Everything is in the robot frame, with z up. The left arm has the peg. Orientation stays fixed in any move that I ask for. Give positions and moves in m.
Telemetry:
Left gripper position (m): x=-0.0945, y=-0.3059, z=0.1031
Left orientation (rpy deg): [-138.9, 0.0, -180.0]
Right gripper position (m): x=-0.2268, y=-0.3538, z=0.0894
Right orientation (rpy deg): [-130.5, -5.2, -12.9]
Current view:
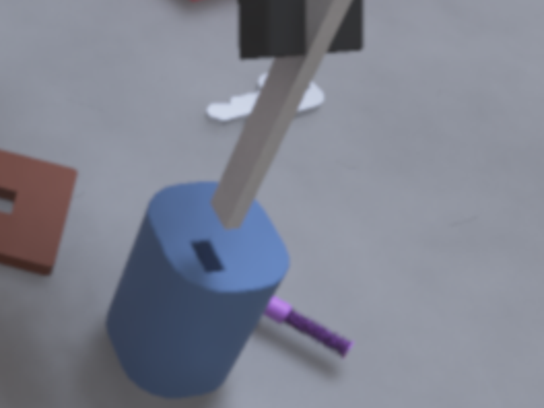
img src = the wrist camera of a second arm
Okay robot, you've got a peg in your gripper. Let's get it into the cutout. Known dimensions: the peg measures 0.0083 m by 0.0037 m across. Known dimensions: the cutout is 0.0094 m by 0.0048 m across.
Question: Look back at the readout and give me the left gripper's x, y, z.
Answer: x=-0.0945, y=-0.3059, z=0.1031

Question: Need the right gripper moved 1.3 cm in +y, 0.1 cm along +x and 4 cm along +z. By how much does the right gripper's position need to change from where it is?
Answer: x=0.0010, y=0.0130, z=0.0400

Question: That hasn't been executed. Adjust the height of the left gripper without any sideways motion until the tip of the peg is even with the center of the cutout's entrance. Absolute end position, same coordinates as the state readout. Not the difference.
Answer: x=-0.0945, y=-0.3059, z=0.0897

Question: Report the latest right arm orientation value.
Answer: [-130.5, -5.2, -12.9]
